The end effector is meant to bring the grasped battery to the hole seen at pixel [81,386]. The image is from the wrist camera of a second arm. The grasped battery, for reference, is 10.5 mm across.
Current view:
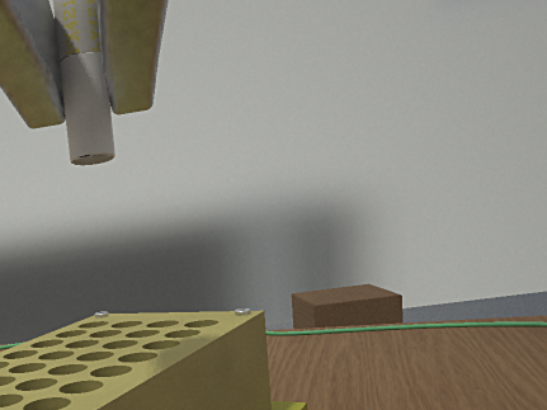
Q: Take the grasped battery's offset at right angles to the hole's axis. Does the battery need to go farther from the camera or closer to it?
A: Farther from the camera, by 1.8 mm.
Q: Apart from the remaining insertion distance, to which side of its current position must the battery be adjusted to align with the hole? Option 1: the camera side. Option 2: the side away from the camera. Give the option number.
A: 2
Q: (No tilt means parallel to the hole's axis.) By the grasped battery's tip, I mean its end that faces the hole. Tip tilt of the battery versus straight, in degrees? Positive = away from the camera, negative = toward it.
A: -8.3°
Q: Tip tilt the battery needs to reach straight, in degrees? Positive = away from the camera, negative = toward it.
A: +8.3°
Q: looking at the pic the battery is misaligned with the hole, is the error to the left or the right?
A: to the right
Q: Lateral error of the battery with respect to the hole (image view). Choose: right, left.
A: Right
